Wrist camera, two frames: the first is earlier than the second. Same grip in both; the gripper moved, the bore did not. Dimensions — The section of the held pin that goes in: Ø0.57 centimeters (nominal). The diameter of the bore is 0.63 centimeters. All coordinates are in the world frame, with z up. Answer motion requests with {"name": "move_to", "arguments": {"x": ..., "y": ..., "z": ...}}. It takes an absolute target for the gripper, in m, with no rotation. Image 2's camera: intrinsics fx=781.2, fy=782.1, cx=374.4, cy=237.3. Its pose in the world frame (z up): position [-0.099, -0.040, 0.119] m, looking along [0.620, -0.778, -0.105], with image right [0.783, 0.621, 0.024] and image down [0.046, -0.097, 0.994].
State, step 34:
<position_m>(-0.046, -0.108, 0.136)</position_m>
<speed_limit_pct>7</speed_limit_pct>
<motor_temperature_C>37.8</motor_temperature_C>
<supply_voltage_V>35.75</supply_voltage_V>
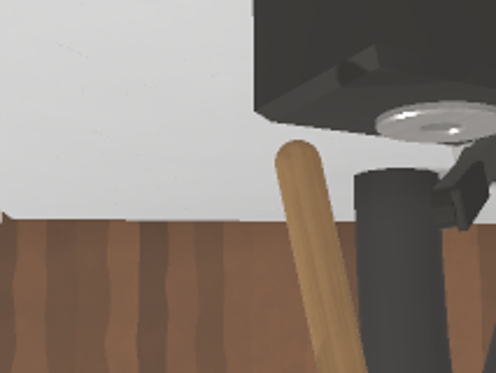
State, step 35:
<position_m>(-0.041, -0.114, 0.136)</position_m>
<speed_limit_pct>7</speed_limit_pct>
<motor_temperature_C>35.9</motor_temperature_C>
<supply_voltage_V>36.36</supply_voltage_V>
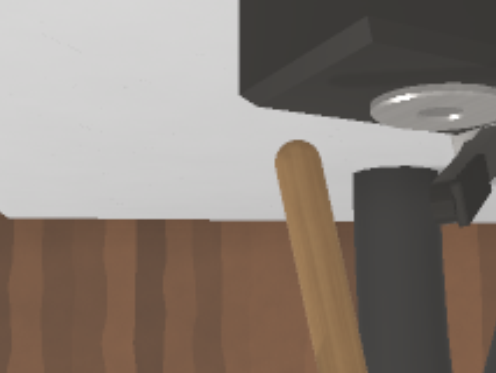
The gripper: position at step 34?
(-0.046, -0.108, 0.136)

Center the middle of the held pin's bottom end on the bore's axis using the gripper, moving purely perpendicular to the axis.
{"name": "move_to", "arguments": {"x": -0.019, "y": -0.110, "z": 0.136}}

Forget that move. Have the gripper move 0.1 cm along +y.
{"name": "move_to", "arguments": {"x": -0.041, "y": -0.113, "z": 0.136}}
